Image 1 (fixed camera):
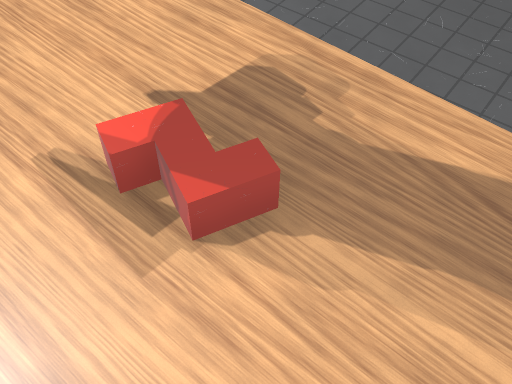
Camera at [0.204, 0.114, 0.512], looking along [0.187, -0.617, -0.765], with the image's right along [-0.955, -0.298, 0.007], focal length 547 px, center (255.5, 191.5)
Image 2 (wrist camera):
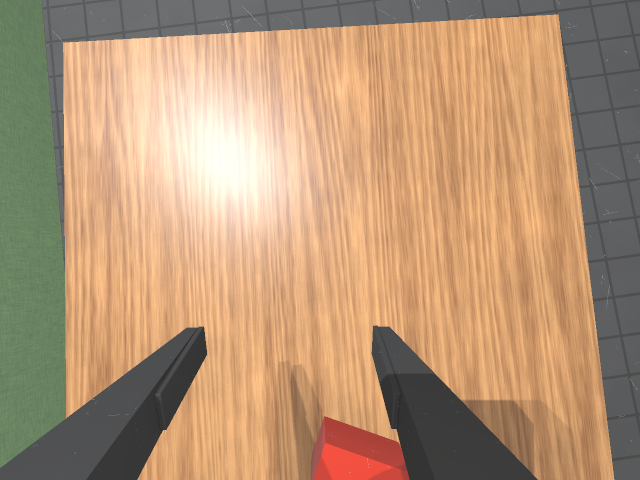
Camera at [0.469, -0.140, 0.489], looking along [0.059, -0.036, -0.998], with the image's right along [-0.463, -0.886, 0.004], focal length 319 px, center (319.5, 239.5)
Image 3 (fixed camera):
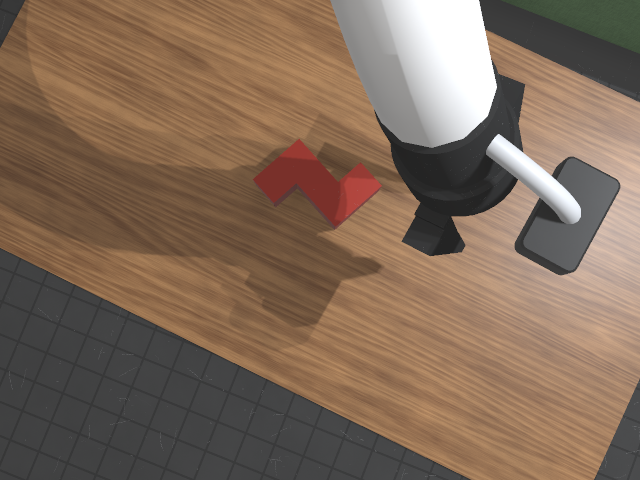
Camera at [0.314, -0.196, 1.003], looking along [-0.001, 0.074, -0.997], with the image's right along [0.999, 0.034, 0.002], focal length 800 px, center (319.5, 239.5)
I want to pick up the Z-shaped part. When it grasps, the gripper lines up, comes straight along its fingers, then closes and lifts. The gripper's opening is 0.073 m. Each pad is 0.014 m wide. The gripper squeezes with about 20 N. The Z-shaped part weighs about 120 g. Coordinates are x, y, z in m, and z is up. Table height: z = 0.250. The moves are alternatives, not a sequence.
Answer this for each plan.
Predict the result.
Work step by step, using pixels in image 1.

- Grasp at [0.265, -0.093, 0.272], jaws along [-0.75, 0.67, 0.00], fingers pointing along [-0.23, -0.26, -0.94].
Open fingertips: [228, 138] and [292, 217]
Their height above the table: 0.022 m
Way in: clear.
The fingers overlap it by 0.016 m from their tips.
Width at the pads: 0.030 m
Once gripped, the pads press on it head-on.
Weight: about 120 g
Center of mass: [187, 166]
The pads can hold that.
Answer: It's held firmly, and lifts cleanly.

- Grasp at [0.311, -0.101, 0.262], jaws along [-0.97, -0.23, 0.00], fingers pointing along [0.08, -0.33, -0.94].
Open fingertips: [134, 157] and [249, 163]
Their height above the table: 0.012 m
Way in: a finger hits the Z-shaped part at [119, 149].
Answer: A finger hits the Z-shaped part on the way in.

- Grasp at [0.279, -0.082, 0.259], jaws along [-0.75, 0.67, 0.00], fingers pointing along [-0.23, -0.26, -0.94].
Open fingertips: [201, 159] and [261, 240]
Their height above the table: 0.009 m
Way in: a finger hits the Z-shaped part at [173, 138].
Answer: A finger hits the Z-shaped part on the way in.

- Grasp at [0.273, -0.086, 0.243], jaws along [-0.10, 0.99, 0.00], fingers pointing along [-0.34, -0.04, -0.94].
Open fingertips: [229, 260] and [253, 169]
Their height above the table: -0.007 m
Way in: a finger hits the table at [239, 158].
Answer: A finger hits the table on the way in.

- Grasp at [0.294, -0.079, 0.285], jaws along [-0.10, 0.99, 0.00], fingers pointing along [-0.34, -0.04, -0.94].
Open fingertips: [184, 215] and [217, 122]
Their height above the table: 0.035 m
Way in: clear.
The fingers overlap it by 0.002 m from their tips.
They meet a corner or a slope.
That's too steep for friction to hold.
Answer: It slips out of the fingers as they lift.

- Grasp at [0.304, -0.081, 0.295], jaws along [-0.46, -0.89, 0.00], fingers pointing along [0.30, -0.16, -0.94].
Open fingertips: [133, 181] and [233, 115]
Their height above the table: 0.045 m
Way in: clear.
Between the pads: nothing. They close 0.009 m short of it.
Answer: The fingers miss it, and close on air.
